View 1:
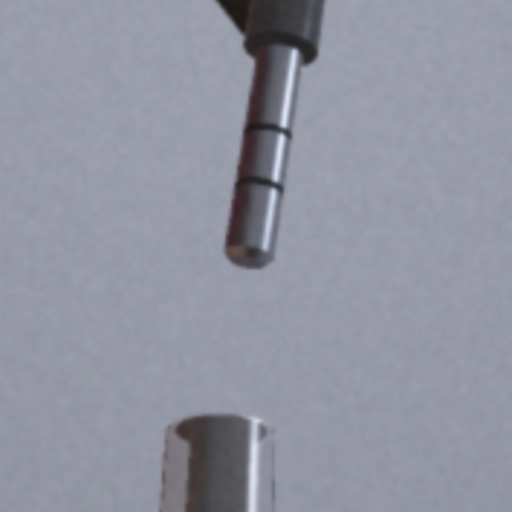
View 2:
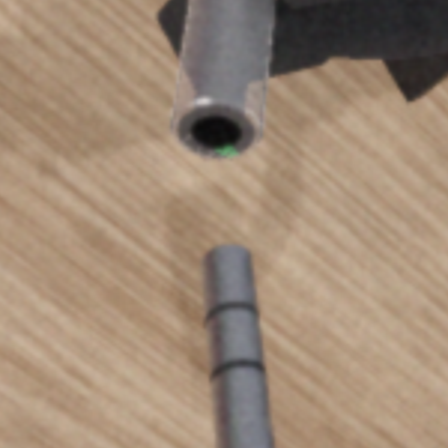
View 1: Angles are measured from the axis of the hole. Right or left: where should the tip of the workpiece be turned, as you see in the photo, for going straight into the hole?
right
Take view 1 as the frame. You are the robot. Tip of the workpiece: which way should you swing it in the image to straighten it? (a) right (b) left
a
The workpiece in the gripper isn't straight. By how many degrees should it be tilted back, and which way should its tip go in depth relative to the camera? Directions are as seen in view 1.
8°, tip toward the camera
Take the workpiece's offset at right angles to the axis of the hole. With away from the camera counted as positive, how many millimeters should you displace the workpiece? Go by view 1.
2.2 mm
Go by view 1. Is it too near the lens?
Yes
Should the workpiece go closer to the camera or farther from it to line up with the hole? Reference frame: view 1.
Farther
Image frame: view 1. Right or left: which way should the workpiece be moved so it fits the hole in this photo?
left
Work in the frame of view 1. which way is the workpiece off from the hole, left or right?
right
